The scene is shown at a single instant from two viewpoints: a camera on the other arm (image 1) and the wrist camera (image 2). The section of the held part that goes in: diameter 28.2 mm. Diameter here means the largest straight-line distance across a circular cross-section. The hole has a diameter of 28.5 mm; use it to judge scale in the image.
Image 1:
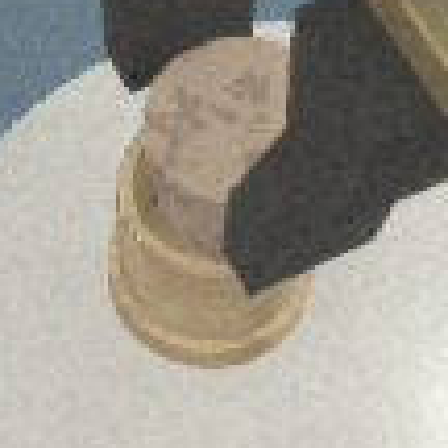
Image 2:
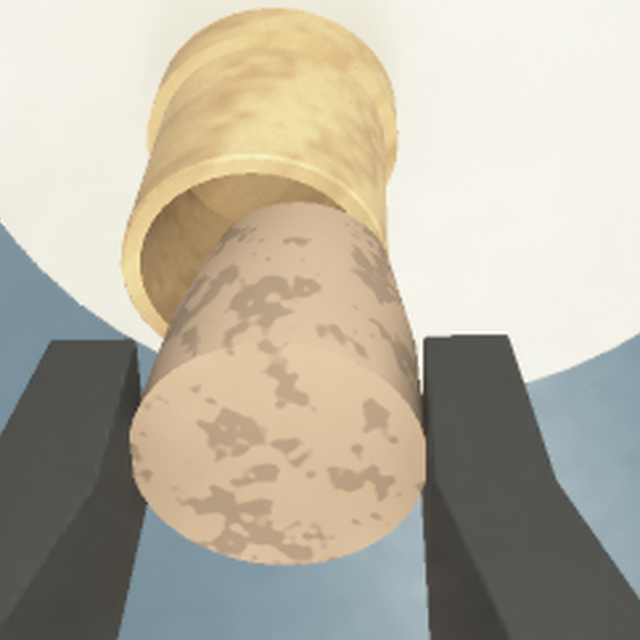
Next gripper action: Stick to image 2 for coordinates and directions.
Tilt the held part's back end 2.0 degrees right, pivoting on its leading end. Move the held part 6 mm left and 1 mm farther from the camera. Then slide it straight in.
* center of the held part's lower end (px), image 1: (237, 206)
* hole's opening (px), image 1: (218, 184)
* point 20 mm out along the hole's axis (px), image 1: (225, 115)
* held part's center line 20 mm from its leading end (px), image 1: (243, 134)
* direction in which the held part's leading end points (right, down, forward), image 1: [-0.02, 0.44, 0.90]
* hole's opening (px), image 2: (254, 269)
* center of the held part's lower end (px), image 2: (301, 277)
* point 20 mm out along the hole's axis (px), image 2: (234, 409)
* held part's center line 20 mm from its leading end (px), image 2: (282, 423)
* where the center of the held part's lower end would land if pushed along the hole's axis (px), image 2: (302, 266)
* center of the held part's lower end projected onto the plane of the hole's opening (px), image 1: (237, 211)
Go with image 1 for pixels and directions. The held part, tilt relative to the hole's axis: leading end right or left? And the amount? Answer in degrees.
right, 1.4 degrees
